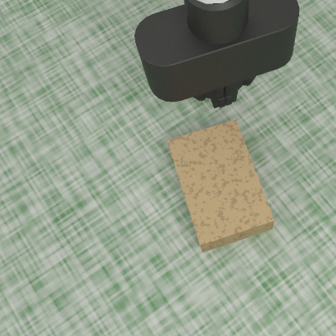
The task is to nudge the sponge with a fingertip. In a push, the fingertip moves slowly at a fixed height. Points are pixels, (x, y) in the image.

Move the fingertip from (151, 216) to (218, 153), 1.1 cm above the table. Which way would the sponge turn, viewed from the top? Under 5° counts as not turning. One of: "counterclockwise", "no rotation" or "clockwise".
clockwise
